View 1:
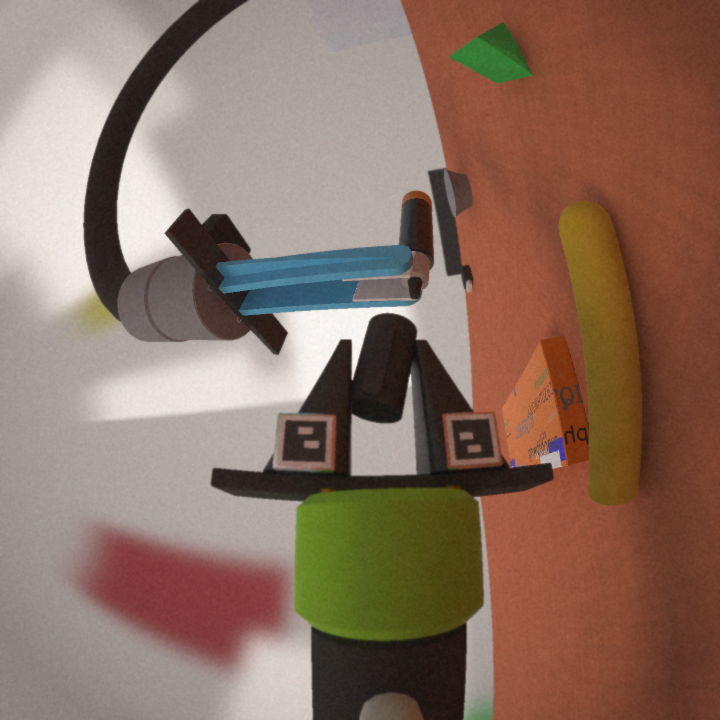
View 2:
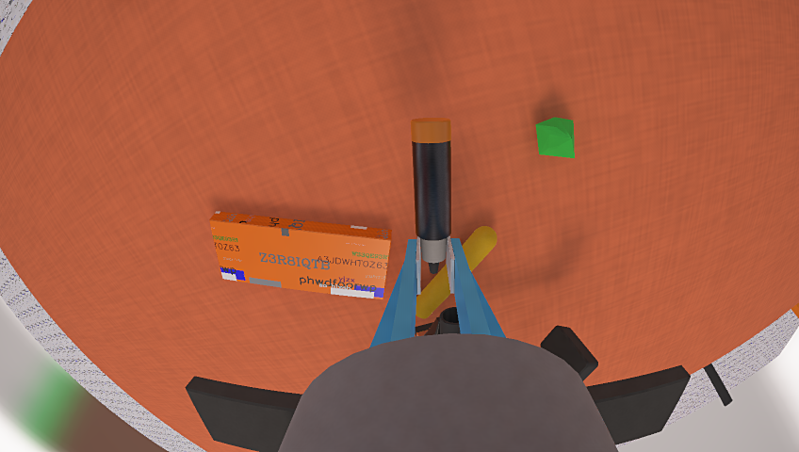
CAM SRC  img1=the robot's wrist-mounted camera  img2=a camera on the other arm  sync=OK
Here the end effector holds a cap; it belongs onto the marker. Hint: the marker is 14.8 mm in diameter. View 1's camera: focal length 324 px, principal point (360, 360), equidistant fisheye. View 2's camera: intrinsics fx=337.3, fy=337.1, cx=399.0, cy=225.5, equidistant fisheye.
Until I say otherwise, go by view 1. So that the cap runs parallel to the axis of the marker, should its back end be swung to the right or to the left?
Right
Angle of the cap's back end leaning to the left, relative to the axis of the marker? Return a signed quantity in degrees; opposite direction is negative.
6
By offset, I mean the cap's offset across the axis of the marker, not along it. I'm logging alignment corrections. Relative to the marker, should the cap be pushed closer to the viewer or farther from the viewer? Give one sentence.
It should be pushed farther from the viewer.
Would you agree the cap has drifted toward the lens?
Yes
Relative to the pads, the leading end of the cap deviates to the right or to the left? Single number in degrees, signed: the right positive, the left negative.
13
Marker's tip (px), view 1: (414, 296)
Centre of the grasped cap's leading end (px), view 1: (392, 328)
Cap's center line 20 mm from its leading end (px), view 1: (382, 372)
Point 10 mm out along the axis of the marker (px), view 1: (413, 312)
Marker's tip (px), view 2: (433, 271)
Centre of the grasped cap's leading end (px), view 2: (455, 315)
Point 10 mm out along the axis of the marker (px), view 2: (433, 286)
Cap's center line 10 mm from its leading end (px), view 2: (455, 328)
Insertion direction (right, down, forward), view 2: [-0.05, -0.91, -0.40]
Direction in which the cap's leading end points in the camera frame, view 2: [-0.08, -0.95, -0.32]
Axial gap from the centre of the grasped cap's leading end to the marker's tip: 28.6 mm
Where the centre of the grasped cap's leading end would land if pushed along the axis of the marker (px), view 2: (457, 275)
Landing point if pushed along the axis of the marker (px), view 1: (397, 277)
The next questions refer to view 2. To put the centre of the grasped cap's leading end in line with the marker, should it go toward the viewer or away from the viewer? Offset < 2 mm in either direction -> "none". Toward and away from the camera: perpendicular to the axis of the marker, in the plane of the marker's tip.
Away
